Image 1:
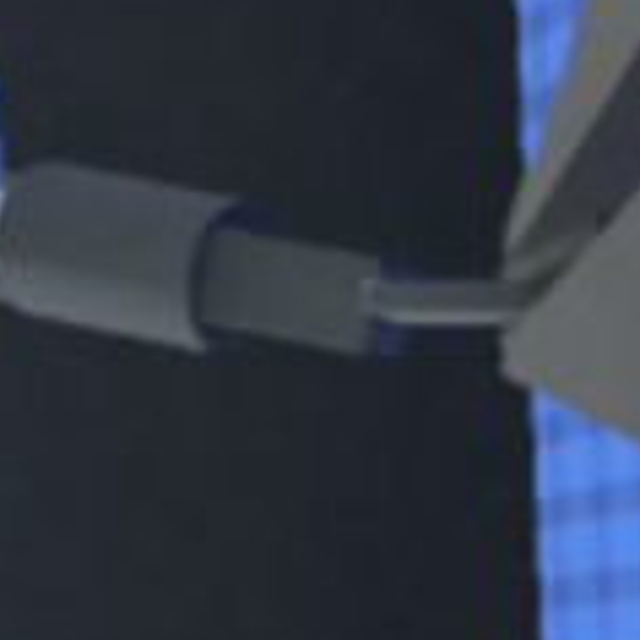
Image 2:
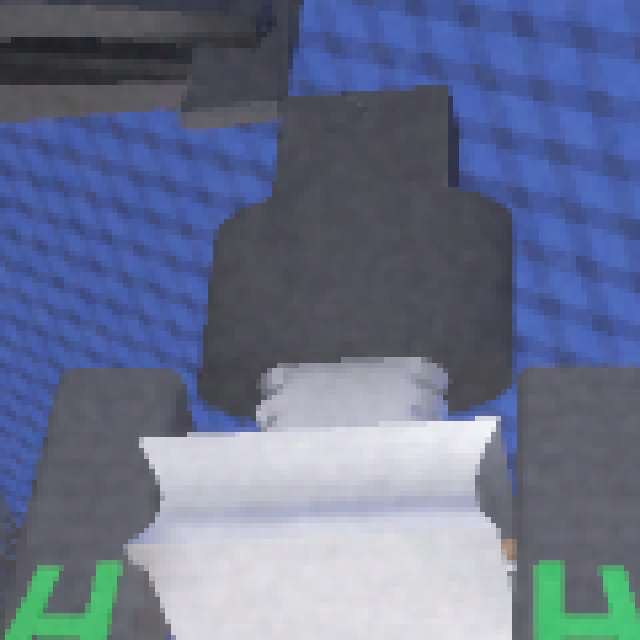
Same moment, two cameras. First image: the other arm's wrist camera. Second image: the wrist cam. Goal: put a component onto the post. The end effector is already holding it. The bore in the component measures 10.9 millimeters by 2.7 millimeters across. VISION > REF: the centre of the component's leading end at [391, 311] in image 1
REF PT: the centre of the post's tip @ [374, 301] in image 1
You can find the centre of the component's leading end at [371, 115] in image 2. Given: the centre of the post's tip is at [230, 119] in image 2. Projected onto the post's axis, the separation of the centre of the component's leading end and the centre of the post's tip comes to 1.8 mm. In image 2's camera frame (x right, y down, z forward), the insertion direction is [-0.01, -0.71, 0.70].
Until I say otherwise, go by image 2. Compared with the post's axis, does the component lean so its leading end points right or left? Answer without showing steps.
Left
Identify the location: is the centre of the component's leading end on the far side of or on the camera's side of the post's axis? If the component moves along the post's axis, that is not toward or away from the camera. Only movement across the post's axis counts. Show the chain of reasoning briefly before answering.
Image 2: leading end at [371, 115], post at [230, 119]
Image 1: leading end at [391, 311], post at [374, 301]
Let g be the gap along the axis, d the offset away from image 2's camera, and s the offset to the right in image 2
s ≈ 13.2 mm
In image 2 it looks -2.8 mm out along the axis: 0.6 g + 0.8 d - 0.05 s = -2.8
In image 1 it looks -1.4 mm out along the axis: 0.97 g + 0.06 d - 0.22 s = -1.4
Solving: g = 1.8 mm, d = -4.0 mm
Answer: Camera's side
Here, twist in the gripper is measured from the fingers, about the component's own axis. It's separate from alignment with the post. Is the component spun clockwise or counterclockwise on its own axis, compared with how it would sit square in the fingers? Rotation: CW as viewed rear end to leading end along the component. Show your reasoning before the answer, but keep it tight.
Across its leading end, its midline runs from [289, 122] to [455, 109]
Square in the fingers, that would run from [288, 118] to [455, 113]
So it's rolled about 4° counterclockwise
Answer: Counterclockwise
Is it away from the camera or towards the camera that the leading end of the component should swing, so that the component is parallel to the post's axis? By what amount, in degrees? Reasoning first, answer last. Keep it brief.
Leading end at [371, 115]
50 mm back along its center line: [342, 583]
If it were straight, that would be at [336, 511]
The difference has a component of 80.4 px away from the camera
At about 8.54 px/mm, that's 80.4 / 8.54 = 9.4 mm
Its rear end leans asin(9.4 / 50) = 11° that way, so its leading end points towards the camera
Answer: Away, 11 degrees
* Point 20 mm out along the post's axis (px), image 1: [131, 299]
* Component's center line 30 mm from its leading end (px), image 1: [58, 241]
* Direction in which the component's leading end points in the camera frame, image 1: [0.96, 0.22, -0.17]
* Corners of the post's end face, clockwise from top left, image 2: [183, 121], [276, 108], [279, 118], [186, 131]
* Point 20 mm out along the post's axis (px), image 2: [205, 253]
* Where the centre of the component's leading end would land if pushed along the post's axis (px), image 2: [372, 104]
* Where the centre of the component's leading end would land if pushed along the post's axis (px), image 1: [412, 311]
